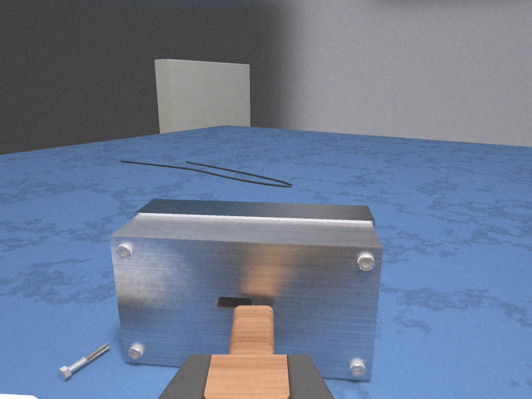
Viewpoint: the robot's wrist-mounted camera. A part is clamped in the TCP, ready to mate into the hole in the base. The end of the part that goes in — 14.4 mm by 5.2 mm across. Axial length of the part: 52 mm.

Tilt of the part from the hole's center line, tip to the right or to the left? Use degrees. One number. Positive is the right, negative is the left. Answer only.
-6

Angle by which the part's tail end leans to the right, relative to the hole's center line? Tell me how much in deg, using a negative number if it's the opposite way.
+6
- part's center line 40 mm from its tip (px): (249, 395)
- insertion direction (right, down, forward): [0.11, -0.28, 0.95]
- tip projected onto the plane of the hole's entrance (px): (255, 305)
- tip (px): (253, 311)

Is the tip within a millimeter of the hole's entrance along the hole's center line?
no
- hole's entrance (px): (234, 303)

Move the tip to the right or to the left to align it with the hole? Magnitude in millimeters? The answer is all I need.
left, 7.7 mm

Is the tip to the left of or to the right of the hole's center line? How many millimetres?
right, 7.7 mm
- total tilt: 6 degrees
